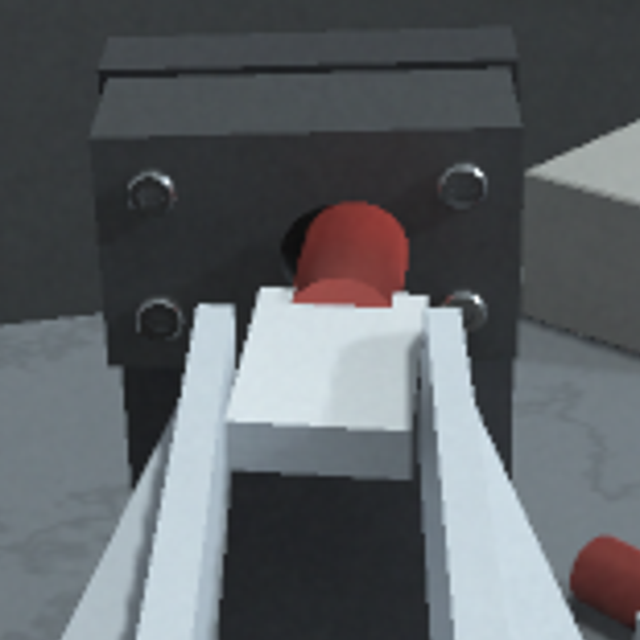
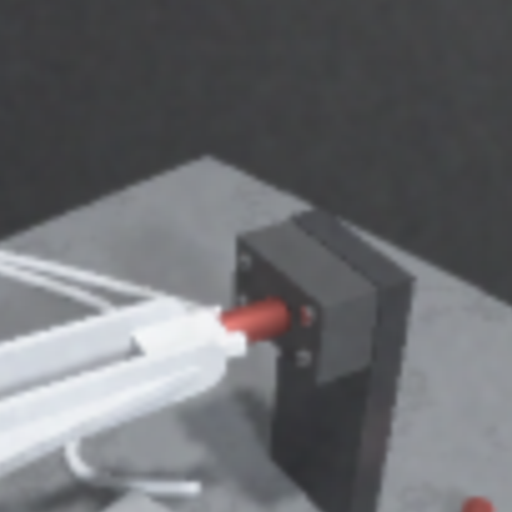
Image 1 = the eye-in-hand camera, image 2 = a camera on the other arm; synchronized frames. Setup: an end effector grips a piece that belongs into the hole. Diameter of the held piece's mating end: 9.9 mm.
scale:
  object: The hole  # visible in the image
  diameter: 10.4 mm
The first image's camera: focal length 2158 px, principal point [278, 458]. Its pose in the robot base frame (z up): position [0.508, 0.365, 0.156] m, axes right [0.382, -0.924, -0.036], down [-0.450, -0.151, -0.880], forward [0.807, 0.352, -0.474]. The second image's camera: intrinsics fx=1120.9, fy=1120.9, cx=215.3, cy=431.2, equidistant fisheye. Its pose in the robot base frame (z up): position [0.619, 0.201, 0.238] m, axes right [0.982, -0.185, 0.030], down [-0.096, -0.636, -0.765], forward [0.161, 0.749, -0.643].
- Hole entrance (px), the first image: [334, 255]
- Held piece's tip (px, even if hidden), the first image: [356, 248]
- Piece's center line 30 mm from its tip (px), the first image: [327, 398]
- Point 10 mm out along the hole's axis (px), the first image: [333, 298]
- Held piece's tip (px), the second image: [280, 315]
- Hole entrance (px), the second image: [280, 314]
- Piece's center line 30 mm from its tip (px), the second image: [175, 346]
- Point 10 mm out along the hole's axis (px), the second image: [248, 324]
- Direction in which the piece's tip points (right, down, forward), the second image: [0.89, -0.29, 0.34]
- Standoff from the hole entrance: 1.6 mm
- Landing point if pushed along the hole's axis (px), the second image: [285, 313]
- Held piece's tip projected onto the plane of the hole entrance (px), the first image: [356, 241]
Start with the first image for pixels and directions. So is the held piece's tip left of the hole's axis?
No
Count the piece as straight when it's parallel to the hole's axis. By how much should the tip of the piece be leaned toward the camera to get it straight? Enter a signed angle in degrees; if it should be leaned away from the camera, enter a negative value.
-1.7°
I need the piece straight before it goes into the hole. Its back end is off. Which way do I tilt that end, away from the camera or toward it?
Toward the camera.
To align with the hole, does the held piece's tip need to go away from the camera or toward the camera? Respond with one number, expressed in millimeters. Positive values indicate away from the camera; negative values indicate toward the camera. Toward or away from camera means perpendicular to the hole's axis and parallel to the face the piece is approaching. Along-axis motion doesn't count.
1.4
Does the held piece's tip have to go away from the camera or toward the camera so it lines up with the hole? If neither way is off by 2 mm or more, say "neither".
neither
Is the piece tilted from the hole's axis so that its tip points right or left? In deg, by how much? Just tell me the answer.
Right, 4.8 degrees
